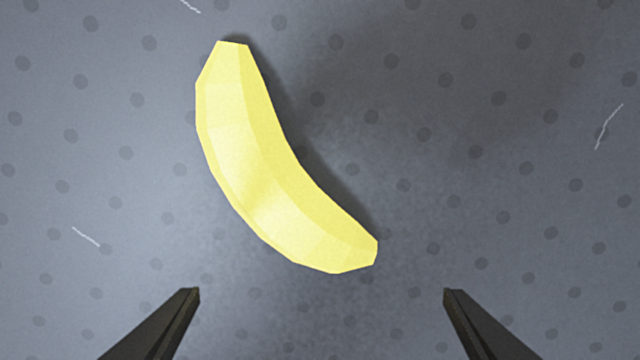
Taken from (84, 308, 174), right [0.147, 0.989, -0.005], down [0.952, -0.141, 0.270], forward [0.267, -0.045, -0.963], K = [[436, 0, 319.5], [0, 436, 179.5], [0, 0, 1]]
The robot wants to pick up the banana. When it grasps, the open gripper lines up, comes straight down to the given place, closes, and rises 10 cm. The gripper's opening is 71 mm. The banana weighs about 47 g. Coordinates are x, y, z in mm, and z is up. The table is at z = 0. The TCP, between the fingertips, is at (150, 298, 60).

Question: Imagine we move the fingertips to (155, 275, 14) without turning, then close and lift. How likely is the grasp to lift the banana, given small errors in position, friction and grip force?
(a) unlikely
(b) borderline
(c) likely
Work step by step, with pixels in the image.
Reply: Open fingertips: (179, 251) and (356, 252)
Their height above the table: 14 mm
Way in: a finger hits the banana at (358, 251).
Answer: a
